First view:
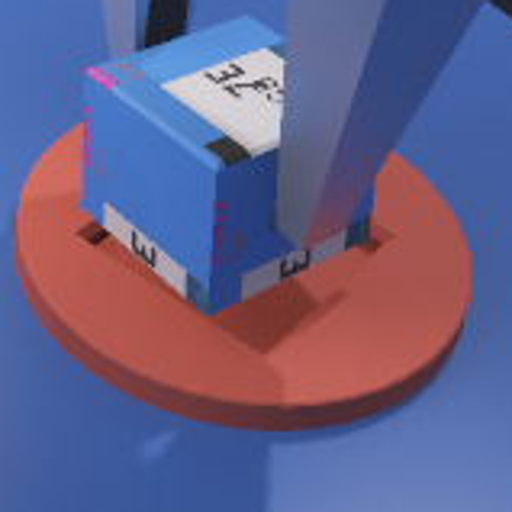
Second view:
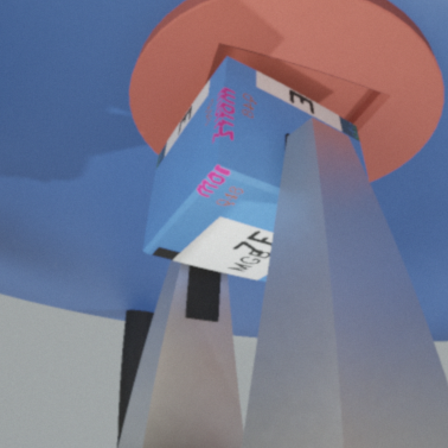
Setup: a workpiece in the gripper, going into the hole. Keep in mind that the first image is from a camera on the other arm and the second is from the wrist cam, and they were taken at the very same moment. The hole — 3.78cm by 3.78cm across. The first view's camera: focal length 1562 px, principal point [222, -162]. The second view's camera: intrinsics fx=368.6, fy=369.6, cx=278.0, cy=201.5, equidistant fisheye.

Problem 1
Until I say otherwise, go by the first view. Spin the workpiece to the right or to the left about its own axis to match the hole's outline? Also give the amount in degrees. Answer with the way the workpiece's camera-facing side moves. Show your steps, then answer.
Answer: Across its leading end, its midline runs from [144, 261] to [297, 194]
Matched to the hole, that would run from [163, 274] to [278, 184]
So it's rolled about 15° to the left
Answer: right, 15°
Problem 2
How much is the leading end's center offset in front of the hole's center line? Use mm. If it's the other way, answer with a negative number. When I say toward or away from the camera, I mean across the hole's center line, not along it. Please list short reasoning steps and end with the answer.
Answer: The first view: leading end at [223, 227], hole at [239, 235]
The second view: leading end at [253, 136], hole at [278, 123]
Let g be the gap along the axis, d the offset away from the first view's camera, and s the offset to the right in the first view
s ≈ -2.9 mm
In the first view it looks 0.8 mm out along the axis: 0.77 g + 0.64 d = 0.8
In the second view it looks -5.9 mm across the axis (right is positive): 0.99 d + 0.15 s = -5.9
Solving: g = 5.6 mm, d = -5.5 mm
Answer: 5.5
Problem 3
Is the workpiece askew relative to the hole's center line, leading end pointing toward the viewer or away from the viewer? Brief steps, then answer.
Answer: If it were straight, the workpiece would be seen about 50° from end-on
It's seen about 54° from end-on
Its back end leans 54 - 50 = 4° away from the viewer, so its leading end points toward the viewer
Answer: toward
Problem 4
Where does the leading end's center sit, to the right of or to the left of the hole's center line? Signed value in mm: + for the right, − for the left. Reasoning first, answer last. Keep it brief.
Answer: Leading end at [223, 227], hole at [239, 235]
Gap along the axis ≈ 5.6 mm
Pushed straight in, it lands at [219, 252]
Its miss has a component of 17.0 px to the left
Scale that way ≈ 5.77 px/mm
Offset = 17.0 / 5.77 = 2.9 mm
Answer: -2.9
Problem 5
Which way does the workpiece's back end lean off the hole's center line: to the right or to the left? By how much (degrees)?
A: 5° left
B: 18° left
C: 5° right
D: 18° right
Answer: A
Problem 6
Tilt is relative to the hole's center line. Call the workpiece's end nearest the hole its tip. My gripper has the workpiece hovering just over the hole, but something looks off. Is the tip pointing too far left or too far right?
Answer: Too far right.
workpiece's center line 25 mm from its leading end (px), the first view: [232, 100]
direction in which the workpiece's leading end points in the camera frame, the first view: [-0.06, 0.93, 0.37]
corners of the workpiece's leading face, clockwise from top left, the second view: [228, 58], [351, 124], [270, 190], [163, 151]
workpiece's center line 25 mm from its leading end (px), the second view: [253, 228]
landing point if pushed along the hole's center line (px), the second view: [254, 118]
